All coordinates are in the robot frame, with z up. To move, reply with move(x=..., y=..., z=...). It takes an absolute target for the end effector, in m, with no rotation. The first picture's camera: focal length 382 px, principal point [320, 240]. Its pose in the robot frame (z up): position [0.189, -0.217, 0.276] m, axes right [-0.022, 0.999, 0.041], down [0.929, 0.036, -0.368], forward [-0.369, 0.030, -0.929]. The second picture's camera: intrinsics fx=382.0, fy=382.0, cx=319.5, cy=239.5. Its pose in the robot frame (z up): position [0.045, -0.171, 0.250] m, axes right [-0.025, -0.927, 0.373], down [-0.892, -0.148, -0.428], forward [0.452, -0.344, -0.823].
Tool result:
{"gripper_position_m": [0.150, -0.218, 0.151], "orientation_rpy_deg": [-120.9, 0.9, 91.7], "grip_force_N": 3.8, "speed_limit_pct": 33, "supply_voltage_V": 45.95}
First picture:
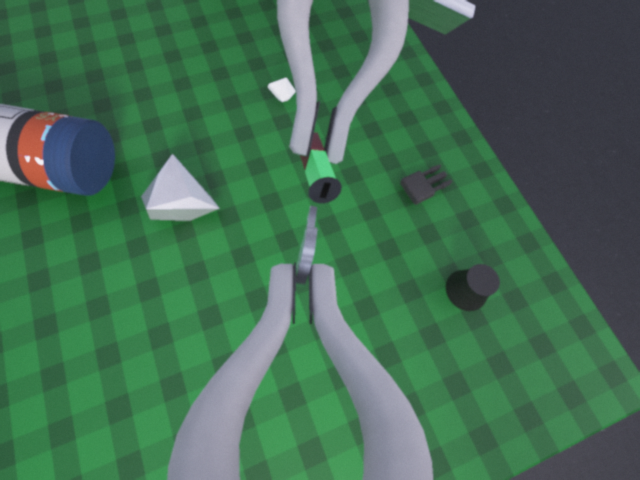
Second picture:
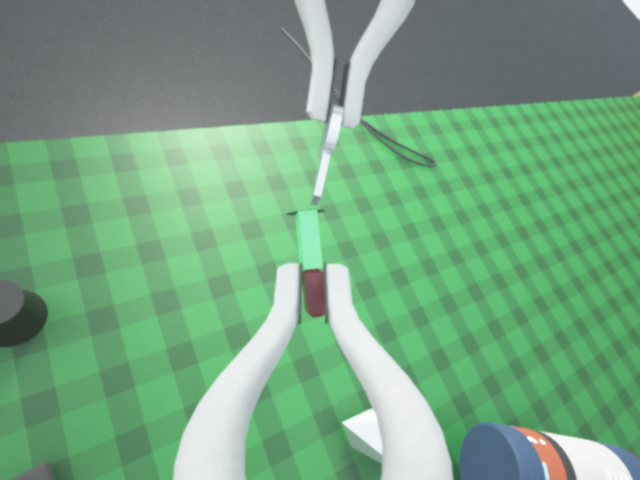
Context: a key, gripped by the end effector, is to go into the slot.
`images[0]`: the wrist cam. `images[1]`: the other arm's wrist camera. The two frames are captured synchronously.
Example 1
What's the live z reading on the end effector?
0.151
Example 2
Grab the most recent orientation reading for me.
[-120.9, 0.9, 91.7]
